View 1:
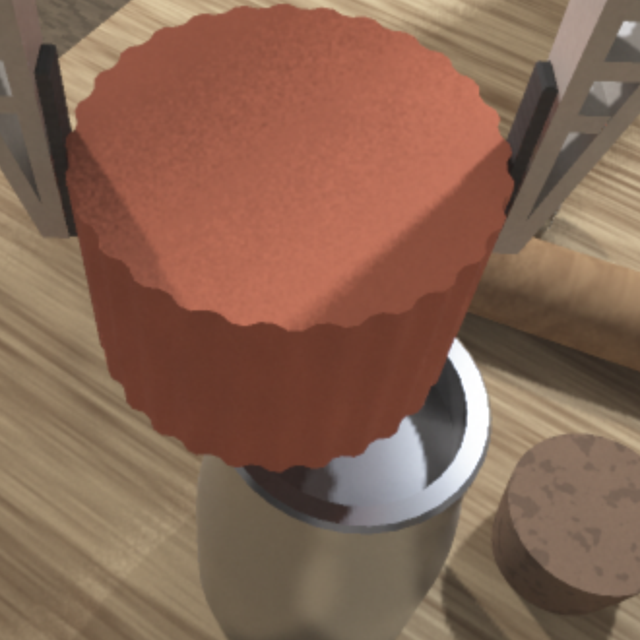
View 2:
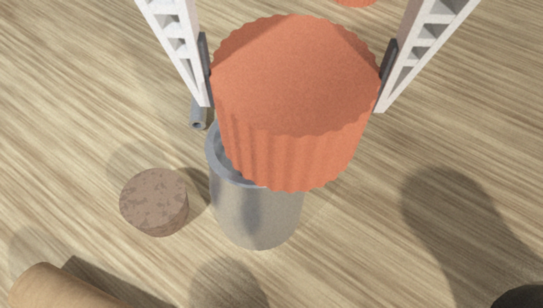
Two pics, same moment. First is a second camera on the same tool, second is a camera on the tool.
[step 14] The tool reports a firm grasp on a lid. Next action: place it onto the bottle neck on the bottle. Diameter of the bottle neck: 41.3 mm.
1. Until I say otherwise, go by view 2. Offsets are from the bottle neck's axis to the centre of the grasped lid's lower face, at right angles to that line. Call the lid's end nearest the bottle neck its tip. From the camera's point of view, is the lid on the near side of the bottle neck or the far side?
The near side.
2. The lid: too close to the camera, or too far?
Too close
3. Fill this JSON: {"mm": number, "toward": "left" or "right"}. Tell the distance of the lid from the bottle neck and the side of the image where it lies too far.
{"mm": 12.5, "toward": "right"}
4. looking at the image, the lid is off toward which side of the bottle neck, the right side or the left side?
the right side
